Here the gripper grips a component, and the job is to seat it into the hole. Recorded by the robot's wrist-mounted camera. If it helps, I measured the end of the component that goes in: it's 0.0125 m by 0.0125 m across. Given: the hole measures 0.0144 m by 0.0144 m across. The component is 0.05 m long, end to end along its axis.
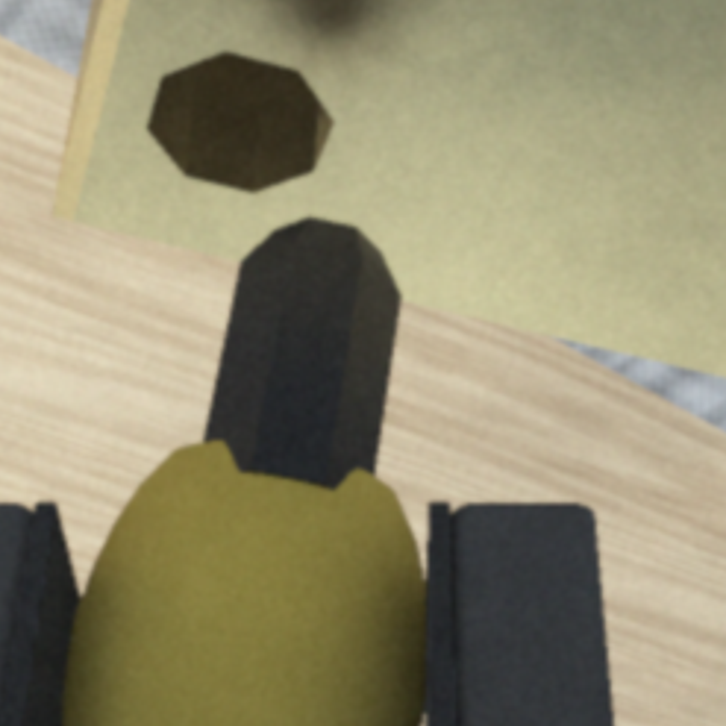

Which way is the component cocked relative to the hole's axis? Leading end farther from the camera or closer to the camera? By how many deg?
6° closer

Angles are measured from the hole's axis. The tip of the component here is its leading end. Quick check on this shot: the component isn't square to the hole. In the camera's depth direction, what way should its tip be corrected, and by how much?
Away from the camera, 6°

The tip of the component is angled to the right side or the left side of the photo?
It is angled to the right side.

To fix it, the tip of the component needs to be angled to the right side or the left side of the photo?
It needs to be angled to the left side.
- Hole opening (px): (240, 125)
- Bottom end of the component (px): (324, 254)
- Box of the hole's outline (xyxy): [148, 54, 331, 190]
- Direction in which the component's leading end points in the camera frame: [0.12, -0.87, 0.48]
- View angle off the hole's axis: 43°
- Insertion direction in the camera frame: [0.02, -0.83, 0.56]
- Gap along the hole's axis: 12.9 mm
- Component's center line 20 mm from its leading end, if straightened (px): (312, 461)
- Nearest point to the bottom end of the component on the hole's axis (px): (228, 241)
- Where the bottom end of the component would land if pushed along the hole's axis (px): (331, 138)
